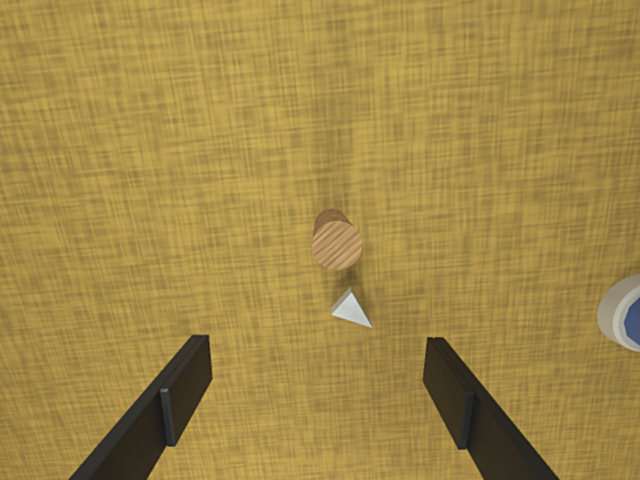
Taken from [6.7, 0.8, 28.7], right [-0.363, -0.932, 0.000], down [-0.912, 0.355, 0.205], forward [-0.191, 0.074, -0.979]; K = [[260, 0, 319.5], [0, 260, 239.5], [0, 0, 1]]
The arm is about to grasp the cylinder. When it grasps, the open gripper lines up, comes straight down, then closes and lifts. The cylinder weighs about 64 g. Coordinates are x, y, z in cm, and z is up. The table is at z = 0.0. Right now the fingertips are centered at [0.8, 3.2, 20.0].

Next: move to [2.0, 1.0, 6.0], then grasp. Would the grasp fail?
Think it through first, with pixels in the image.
Open fingertips: [291, 235] and [381, 236]
Their height above the table: 6.0 cm
Way in: clear.
The fingers overlap it by 4.5 cm from their tips.
Width at the pads: 3.5 cm
Once gripped, the pads press on it head-on.
Weight: about 64 g
Center of mass: [333, 232], 0.2 cm horizontally from the middle of where it's gripped
The pads can hold that.
Answer: No.

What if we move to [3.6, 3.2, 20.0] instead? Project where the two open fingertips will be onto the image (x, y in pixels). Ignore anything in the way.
[176, 290] and [401, 293]

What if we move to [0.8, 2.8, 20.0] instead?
[219, 353] and [432, 356]

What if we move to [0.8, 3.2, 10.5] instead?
[264, 273] and [373, 274]

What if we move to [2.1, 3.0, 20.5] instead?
[193, 330] and [423, 333]

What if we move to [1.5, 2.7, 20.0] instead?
[213, 335] and [430, 337]

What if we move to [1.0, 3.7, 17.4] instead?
[221, 320] and [390, 322]

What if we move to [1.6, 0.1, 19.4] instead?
[280, 301] and [488, 303]

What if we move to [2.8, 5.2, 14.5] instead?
[203, 277] and [342, 279]
